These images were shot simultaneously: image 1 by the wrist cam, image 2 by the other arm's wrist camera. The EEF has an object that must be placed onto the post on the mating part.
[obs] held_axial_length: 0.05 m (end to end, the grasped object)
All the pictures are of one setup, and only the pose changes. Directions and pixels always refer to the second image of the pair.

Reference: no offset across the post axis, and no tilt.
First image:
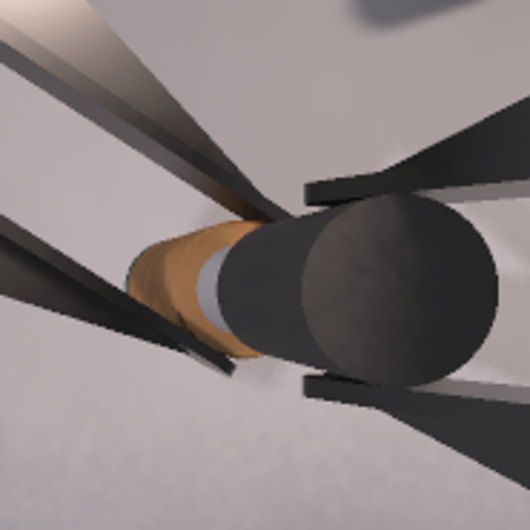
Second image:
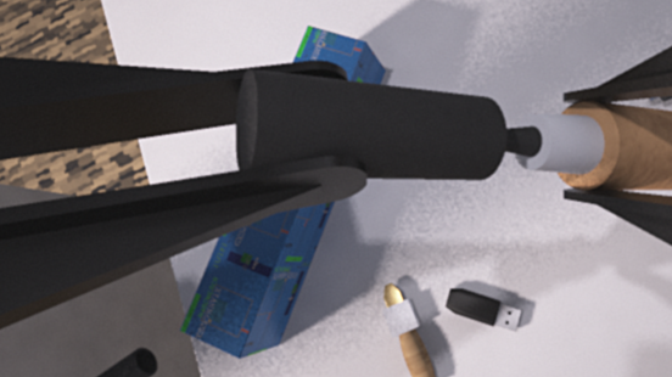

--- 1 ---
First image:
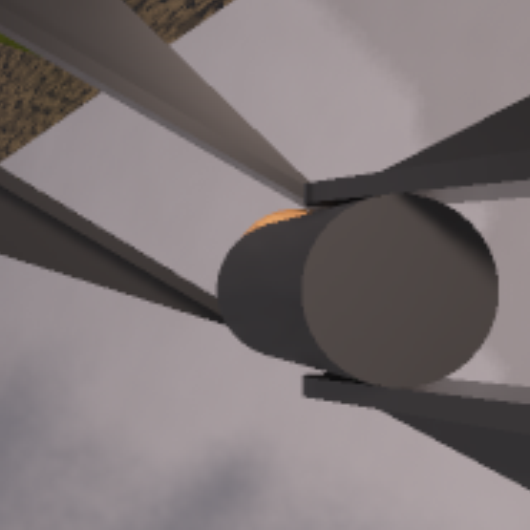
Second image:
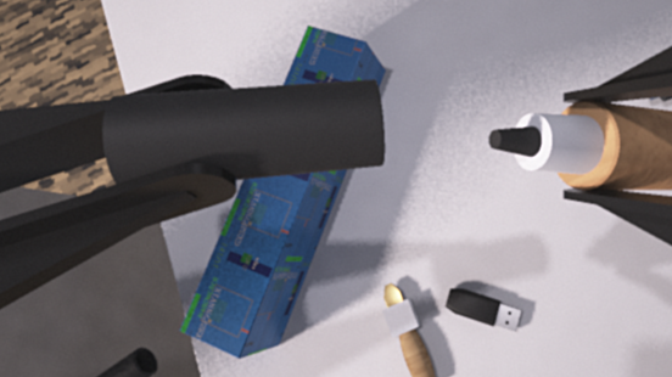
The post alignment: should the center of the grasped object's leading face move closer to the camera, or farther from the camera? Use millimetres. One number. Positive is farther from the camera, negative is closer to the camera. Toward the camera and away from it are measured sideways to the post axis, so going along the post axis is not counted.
-8
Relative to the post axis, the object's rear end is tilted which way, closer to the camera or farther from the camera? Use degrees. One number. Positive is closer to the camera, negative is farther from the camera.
-19

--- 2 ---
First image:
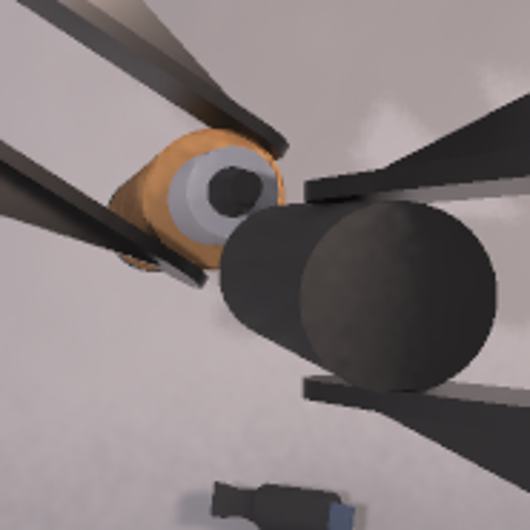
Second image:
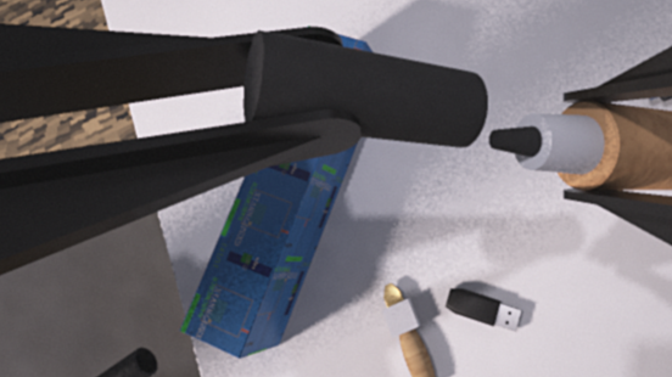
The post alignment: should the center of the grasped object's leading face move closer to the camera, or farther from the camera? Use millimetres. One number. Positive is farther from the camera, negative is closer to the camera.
-11
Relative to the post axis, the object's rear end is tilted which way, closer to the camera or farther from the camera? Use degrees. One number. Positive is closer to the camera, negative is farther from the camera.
-1
